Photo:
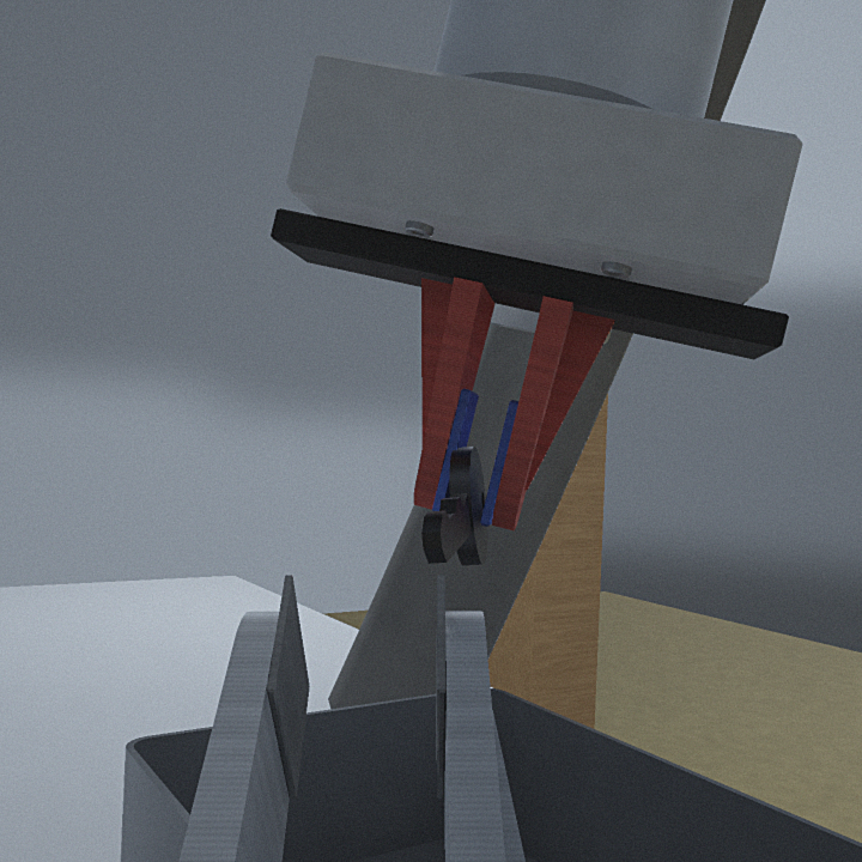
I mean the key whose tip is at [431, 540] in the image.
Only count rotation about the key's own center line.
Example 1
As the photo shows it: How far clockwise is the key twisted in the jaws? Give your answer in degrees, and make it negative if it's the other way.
-18.7
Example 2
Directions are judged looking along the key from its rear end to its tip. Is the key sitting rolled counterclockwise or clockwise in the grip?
Clockwise
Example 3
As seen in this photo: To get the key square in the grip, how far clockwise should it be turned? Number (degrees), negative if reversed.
18.7
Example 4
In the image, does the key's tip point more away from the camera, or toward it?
Toward
